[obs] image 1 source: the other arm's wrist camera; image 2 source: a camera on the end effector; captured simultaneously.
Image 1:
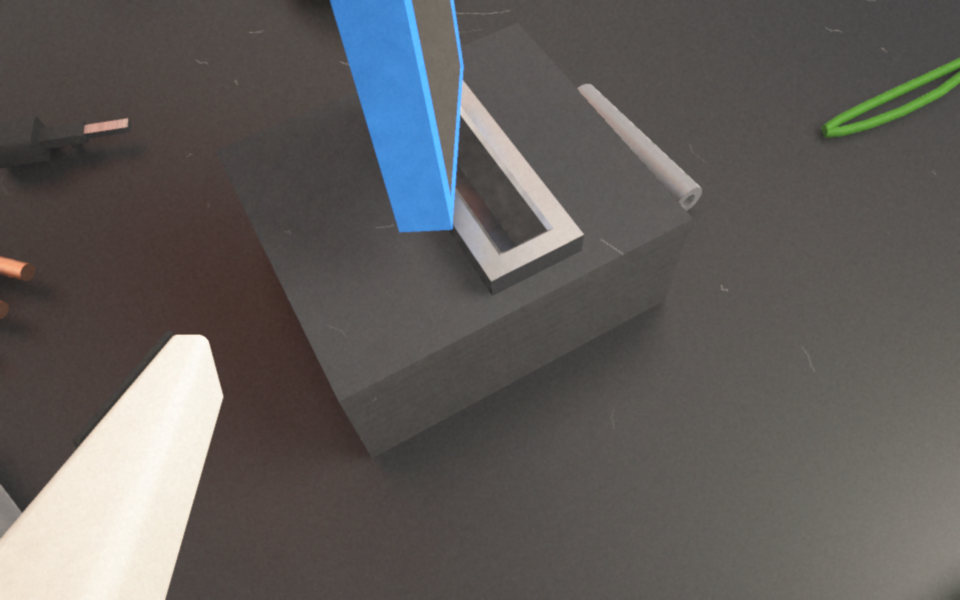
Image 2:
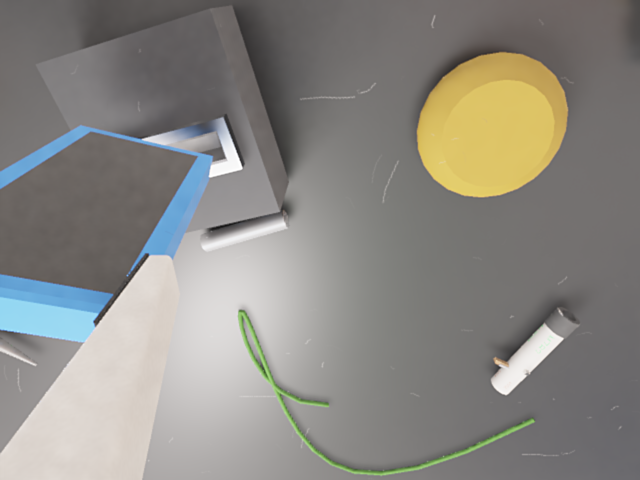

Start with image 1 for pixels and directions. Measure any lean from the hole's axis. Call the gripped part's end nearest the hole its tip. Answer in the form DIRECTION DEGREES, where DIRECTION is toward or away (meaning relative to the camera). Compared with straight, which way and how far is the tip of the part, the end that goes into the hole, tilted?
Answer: toward 6.6
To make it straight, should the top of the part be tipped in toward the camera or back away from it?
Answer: It should be tipped 6.6 degrees in toward the camera.
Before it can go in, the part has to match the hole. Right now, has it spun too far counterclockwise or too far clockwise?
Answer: clockwise
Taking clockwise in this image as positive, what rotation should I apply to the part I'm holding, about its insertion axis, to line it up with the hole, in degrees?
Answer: -30.3°
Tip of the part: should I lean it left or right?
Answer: Left.
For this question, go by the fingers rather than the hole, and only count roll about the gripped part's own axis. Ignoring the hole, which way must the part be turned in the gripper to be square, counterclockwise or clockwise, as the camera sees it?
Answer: It must be turned counterclockwise in the gripper.
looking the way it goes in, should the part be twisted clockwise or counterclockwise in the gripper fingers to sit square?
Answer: counterclockwise
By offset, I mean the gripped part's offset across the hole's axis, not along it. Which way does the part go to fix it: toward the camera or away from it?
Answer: Away from the camera, 3 mm.
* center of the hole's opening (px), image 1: (466, 158)
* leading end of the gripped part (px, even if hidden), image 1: (435, 146)
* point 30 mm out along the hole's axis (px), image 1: (455, 49)
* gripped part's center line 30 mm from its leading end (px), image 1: (408, 15)
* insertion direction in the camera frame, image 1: [0.05, 0.49, 0.87]
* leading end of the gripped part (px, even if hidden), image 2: (148, 152)
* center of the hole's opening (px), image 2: (164, 161)
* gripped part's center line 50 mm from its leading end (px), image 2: (100, 202)
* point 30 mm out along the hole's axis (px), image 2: (134, 190)
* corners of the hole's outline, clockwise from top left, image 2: (104, 163), (215, 133), (225, 159), (116, 187)
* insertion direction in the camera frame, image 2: [0.06, -0.49, 0.87]
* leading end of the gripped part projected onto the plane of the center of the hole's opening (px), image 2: (156, 146)
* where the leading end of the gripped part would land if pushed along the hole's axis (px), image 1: (439, 172)
